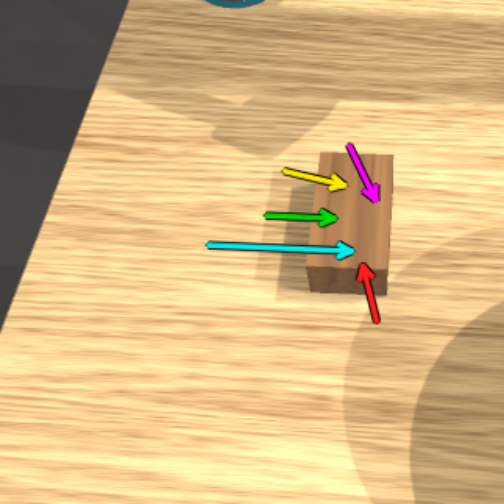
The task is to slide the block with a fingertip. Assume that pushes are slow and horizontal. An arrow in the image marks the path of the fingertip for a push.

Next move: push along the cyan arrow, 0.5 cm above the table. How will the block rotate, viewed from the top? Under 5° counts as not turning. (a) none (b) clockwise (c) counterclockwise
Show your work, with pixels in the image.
The push goes from (209, 245) to (351, 251).
In the image, it goes mostly right.
The center of mass is at (352, 222). Projected to the push's height, it's at (353, 230).
The push's line passes below the center of mass.
Pushing right, below the center of mass, turns it counterclockwise.
Answer: c
